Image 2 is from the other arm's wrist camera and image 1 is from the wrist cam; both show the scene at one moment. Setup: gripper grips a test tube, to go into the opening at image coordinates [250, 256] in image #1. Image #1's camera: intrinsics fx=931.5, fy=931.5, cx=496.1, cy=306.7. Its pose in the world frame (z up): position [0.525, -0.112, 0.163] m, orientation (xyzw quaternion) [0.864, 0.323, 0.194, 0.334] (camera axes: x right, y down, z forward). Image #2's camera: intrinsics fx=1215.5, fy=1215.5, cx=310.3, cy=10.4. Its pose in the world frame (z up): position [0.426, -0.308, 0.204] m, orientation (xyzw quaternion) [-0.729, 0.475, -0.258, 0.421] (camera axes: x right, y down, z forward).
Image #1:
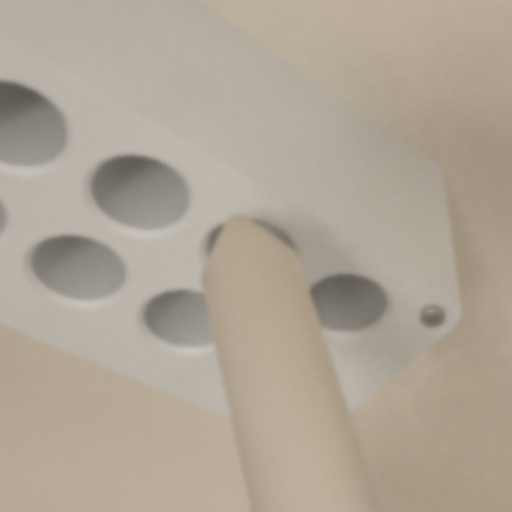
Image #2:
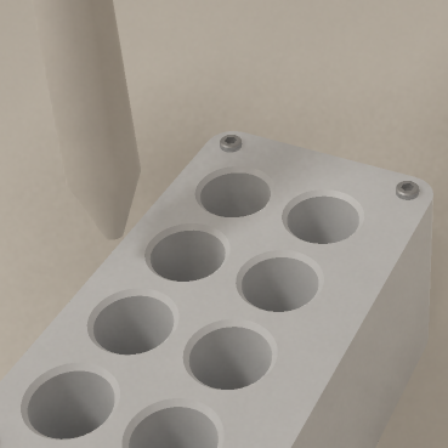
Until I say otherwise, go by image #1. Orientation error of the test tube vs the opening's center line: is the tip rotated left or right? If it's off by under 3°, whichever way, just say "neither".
Left
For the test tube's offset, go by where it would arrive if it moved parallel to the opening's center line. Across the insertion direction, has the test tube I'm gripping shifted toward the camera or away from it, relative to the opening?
It has shifted toward the camera.
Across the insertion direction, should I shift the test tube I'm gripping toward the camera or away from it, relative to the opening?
I should shift it away from the camera.
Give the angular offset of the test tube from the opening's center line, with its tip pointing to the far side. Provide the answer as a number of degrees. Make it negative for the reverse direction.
+4
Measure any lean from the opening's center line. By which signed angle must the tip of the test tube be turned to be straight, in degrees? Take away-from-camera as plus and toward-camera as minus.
-4°
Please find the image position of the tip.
[237, 223]
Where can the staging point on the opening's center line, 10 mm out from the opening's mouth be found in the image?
[246, 297]
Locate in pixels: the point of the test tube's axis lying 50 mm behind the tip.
[307, 477]
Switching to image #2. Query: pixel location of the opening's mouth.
[187, 251]
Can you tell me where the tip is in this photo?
[114, 235]
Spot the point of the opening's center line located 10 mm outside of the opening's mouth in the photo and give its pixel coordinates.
[183, 212]
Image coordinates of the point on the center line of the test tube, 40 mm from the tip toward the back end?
[79, 38]
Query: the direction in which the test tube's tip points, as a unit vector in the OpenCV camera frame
[0.11, 0.95, 0.31]
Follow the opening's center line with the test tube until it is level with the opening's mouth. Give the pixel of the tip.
[118, 265]
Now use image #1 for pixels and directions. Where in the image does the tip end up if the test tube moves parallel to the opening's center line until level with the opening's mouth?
[240, 192]
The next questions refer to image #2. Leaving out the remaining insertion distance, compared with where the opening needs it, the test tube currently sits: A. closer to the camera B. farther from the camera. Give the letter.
A
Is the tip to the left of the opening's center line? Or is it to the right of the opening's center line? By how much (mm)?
Left, 13.6 mm
